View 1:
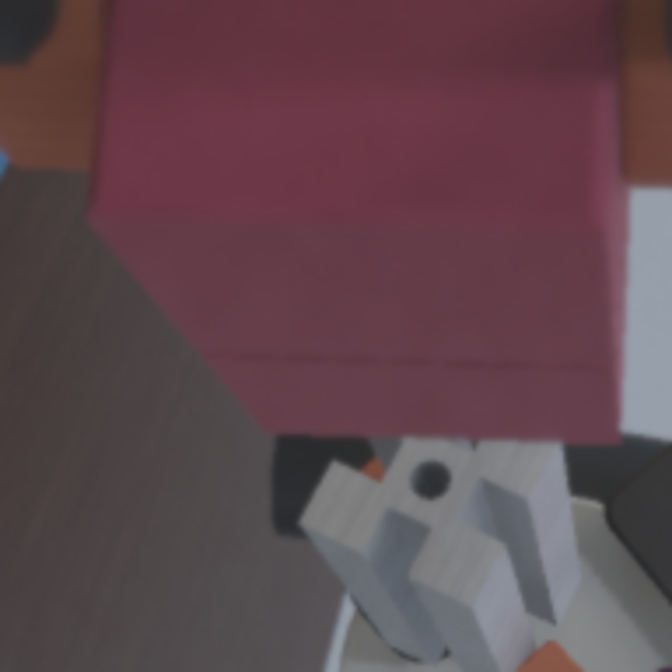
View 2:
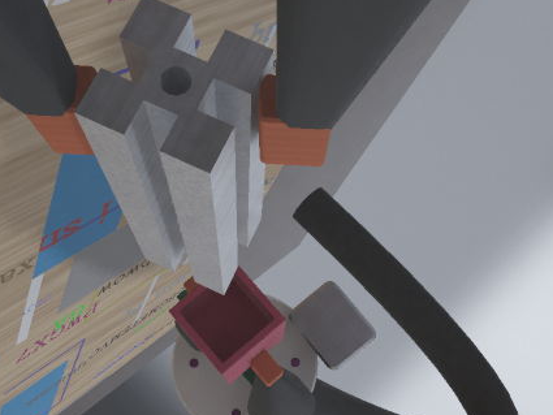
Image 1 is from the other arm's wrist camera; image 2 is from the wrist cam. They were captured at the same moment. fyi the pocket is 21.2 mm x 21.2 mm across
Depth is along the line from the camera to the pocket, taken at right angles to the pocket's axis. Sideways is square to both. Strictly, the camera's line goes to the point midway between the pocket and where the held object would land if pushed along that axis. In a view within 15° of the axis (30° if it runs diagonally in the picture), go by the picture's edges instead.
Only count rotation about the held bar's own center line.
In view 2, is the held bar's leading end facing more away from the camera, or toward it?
Away
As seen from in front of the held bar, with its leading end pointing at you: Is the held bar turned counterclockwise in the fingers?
Yes
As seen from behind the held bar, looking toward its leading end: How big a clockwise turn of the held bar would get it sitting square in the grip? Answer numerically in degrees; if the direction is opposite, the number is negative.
-22
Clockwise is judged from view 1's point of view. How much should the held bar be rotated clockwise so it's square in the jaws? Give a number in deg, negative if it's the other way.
22
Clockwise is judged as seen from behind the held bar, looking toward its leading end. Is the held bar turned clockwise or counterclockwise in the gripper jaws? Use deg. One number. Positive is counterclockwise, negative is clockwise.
-22
